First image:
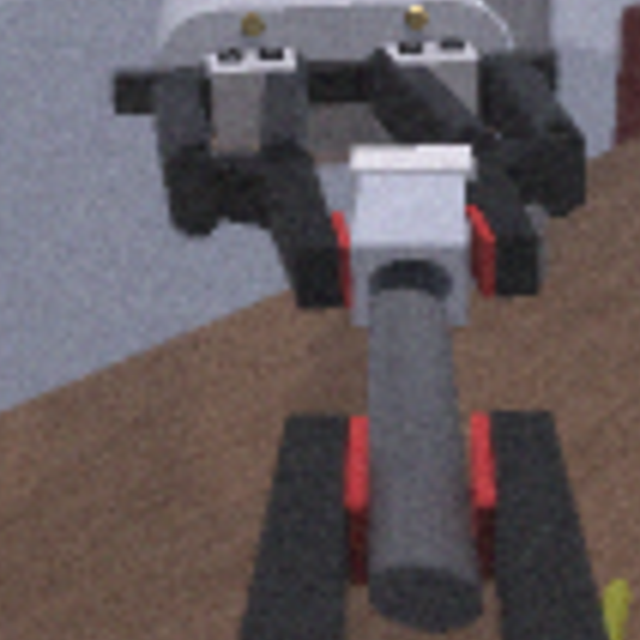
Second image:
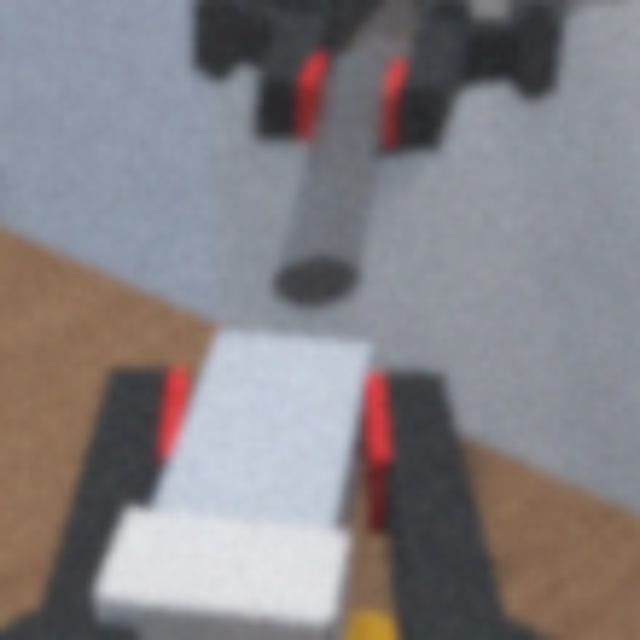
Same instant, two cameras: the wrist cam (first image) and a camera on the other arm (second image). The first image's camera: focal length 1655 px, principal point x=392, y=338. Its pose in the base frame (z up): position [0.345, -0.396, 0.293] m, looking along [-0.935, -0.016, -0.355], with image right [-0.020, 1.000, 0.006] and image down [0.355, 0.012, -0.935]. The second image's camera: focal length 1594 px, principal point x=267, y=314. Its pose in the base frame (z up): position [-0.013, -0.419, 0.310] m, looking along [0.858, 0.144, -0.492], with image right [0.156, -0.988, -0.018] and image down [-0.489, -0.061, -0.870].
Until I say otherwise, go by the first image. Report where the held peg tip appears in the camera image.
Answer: x=408, y=313
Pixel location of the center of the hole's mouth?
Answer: x=410, y=285
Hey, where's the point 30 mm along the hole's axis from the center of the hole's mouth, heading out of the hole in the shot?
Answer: x=407, y=369
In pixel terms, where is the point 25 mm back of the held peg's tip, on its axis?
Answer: x=413, y=391
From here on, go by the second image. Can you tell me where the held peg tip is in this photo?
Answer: x=316, y=282
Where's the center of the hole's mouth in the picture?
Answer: x=293, y=386
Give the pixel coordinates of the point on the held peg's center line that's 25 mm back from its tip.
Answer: x=335, y=192
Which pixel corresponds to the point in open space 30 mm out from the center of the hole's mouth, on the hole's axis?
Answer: x=327, y=260
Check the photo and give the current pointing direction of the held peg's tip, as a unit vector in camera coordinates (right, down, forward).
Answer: [-0.12, 0.48, -0.87]
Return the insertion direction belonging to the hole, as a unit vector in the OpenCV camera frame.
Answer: [-0.16, 0.48, -0.86]
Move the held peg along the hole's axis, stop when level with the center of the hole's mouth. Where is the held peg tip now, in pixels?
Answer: x=293, y=363
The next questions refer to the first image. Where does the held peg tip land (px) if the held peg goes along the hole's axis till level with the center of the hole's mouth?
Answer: x=410, y=265
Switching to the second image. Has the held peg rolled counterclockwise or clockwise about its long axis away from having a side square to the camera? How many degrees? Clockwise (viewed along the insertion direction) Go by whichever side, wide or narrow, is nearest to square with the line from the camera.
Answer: 25 degrees clockwise
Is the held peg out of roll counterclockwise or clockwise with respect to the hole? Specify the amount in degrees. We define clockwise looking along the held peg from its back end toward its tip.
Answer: 16 degrees clockwise
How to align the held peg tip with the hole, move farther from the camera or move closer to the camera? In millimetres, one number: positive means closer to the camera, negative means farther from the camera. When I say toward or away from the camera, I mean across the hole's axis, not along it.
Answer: -3
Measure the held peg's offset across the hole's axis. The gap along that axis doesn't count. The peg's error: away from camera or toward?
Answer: Toward the camera.
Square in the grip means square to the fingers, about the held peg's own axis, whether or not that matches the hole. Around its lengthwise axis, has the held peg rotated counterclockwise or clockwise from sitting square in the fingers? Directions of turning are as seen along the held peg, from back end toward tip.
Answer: Clockwise
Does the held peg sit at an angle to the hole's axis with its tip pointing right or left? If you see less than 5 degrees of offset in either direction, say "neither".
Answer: neither
